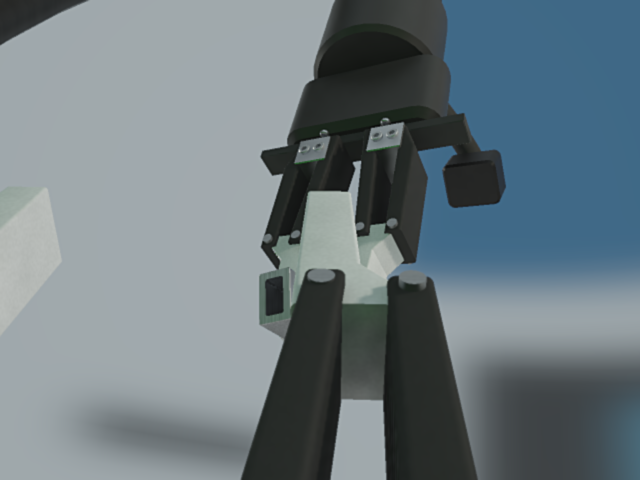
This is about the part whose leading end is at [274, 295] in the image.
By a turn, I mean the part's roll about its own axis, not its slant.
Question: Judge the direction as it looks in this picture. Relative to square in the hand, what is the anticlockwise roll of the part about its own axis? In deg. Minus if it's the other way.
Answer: 7.7

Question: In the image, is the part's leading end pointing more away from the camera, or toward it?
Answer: Toward
